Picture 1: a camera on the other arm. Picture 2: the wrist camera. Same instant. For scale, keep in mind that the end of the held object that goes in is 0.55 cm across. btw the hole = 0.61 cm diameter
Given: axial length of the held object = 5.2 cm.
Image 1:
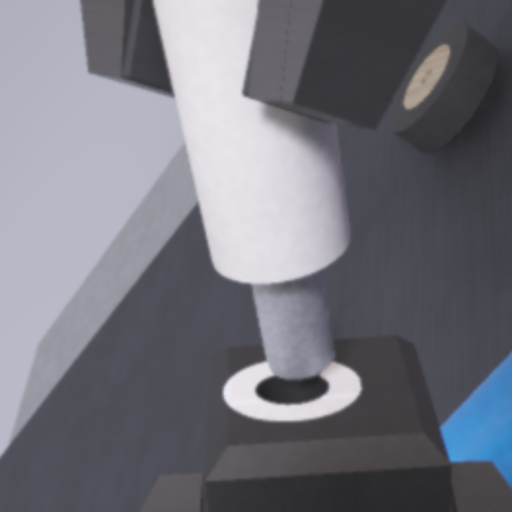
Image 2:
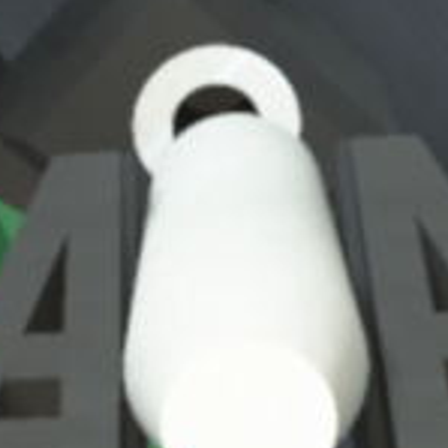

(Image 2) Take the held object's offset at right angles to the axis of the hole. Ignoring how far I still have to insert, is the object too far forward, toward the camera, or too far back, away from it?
It's too far back.
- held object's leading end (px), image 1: [302, 367]
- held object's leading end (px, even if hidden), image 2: [235, 164]
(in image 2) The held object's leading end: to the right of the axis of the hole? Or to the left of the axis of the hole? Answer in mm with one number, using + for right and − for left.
1.1
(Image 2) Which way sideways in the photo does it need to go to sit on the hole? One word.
left
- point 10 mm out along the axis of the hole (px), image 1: [286, 267]
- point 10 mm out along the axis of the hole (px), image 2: [219, 183]
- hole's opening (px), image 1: [292, 388]
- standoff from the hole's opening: 0.5 mm
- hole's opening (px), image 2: [216, 126]
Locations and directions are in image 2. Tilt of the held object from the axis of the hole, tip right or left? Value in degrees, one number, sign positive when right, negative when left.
0.5
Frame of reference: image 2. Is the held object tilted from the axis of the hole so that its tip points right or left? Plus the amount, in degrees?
0.5° right
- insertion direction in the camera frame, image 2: [0.04, -0.48, 0.88]
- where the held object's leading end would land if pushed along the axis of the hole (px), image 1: [303, 373]
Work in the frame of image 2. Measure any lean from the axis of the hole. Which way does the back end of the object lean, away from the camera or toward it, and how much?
Toward the camera, 10.5 degrees.
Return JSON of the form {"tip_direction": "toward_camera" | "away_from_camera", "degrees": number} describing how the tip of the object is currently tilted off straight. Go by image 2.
{"tip_direction": "away_from_camera", "degrees": 10.5}
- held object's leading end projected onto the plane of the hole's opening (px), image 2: [234, 161]
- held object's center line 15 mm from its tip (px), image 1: [272, 196]
